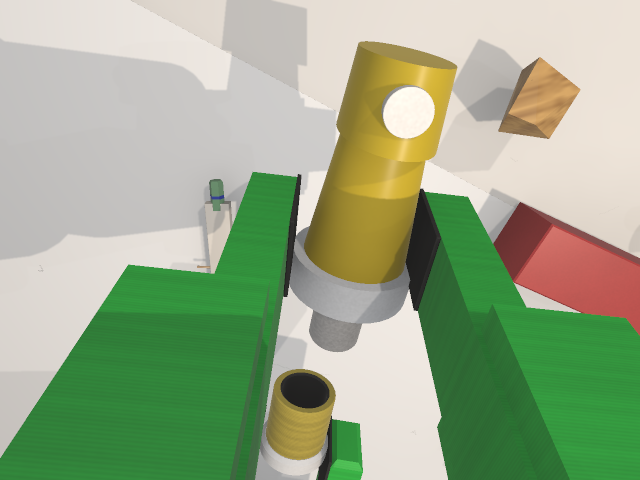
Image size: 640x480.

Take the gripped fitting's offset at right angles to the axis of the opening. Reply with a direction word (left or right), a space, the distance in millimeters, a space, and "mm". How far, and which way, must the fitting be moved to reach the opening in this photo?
left 4.8 mm
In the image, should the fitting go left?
Yes
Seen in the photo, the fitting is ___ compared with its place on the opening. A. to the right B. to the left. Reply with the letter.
A
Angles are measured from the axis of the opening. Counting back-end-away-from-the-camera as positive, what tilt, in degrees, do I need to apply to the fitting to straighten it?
7 degrees
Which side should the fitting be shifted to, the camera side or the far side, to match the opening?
The far side, 6.0 mm.
